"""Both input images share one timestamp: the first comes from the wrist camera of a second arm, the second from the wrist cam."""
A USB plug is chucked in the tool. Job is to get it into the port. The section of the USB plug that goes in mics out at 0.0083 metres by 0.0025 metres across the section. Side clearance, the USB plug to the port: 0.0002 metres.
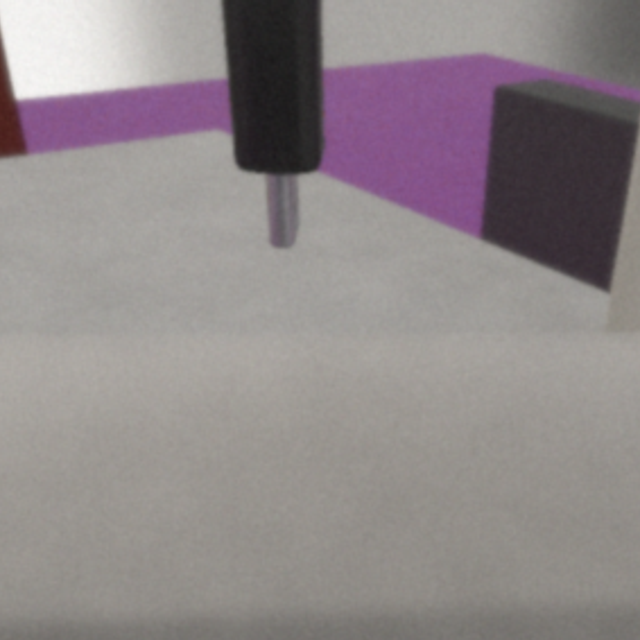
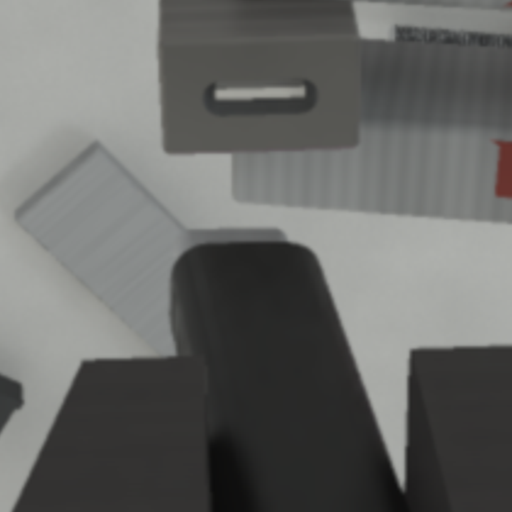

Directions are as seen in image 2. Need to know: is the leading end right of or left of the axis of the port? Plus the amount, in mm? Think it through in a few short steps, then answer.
Leading end at (230, 242), port at (260, 97)
Gap along the axis ≈ 11.5 mm
Pushed straight in, it lands at (227, 170)
Its miss has a component of 38.0 px left
Scale that way ≈ 13.24 px/mm
Offset = 38.0 / 13.24 = 2.9 mm
Final answer: Left, 2.9 mm

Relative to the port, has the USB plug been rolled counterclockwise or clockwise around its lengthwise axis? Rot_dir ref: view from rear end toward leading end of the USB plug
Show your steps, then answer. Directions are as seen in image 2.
Across its leading end, its midline runs from (173, 243) to (286, 241)
Matched to the port, that would run from (173, 247) to (287, 237)
So it's rolled about 5° clockwise
Final answer: Clockwise

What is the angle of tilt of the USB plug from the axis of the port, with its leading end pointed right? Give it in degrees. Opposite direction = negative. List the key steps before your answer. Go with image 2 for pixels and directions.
Leading end at (230, 242)
30 mm back along its center line: (298, 483)
If it were straight, that would be at (241, 488)
The difference has a component of 57.4 px right
At about 17.19 px/mm, that's 57.4 / 17.19 = 3.3 mm
Its rear end leans asin(3.3 / 30) = 6° that way, so its leading end points left
Final answer: -6

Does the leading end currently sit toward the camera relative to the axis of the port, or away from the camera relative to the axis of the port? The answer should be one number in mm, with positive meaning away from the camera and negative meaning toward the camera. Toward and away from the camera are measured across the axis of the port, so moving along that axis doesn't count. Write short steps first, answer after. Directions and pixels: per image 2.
Image 2: leading end at (230, 242), port at (260, 97)
Image 1: leading end at (284, 235), port at (347, 356)
Let g be the gap along the axis, d the offset away from image 2's camera, and s the offset to the right in image 2
s ≈ -2.9 mm
In image 2 it looks 9.9 mm out along the axis: 0.4 g + 0.91 d + 0.02 s = 9.9
In image 1 it looks 11.7 mm out along the axis: 0.95 g - 0.02 d - 0.33 s = 11.7
Solving: g = 11.4 mm, d = 5.9 mm
Final answer: 5.9
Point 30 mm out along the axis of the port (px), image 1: (342, 19)
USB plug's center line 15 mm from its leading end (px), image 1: (276, 64)
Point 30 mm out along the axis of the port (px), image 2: (277, 299)
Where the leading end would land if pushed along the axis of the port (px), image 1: (290, 349)
